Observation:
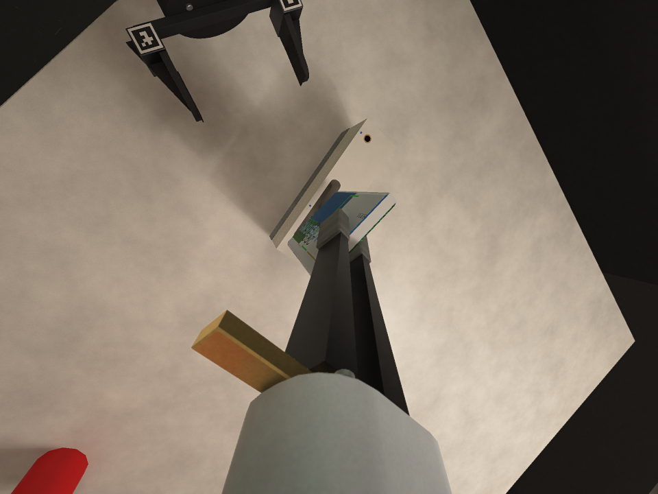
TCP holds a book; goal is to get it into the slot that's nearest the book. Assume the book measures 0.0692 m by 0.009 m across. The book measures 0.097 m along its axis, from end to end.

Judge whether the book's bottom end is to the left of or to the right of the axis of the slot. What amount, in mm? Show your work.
Leading end at (315, 220), slot at (317, 210)
Gap along the axis ≈ 15.2 mm
Pushed straight in, it lands at (311, 218)
Its miss has a component of 5.7 px left
Scale that way ≈ 0.99 px/mm
Offset = 5.7 / 0.99 = 5.8 mm
So: left, 5.8 mm

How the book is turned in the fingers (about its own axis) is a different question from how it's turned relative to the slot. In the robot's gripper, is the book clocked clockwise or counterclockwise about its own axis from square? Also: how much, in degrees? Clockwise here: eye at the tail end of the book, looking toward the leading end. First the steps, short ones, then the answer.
Across its leading end, its midline runs from (289, 246) to (340, 193)
Square in the fingers, that would run from (289, 246) to (340, 193)
So it's rolled about 0°
So: 0°

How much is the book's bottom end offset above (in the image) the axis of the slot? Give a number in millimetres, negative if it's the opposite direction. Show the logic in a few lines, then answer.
Leading end at (315, 220), slot at (317, 210)
Gap along the axis ≈ 15.2 mm
Pushed straight in, it lands at (311, 218)
Its miss has a component of 7.4 px toward the bottom of the picture
Scale that way ≈ 1.02 px/mm
Offset = 7.4 / 1.02 = 7.3 mm
So: -7.3

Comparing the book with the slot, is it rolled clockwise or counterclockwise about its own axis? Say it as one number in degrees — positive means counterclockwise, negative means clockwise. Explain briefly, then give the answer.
Across its leading end, its midline runs from (289, 246) to (340, 193)
Matched to the slot, that would run from (294, 250) to (336, 189)
So it's rolled about 9° clockwise
So: -9
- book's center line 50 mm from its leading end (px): (331, 227)
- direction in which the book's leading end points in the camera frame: [-0.29, -0.20, 0.94]
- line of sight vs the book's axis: 15°
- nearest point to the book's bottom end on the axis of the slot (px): (321, 212)
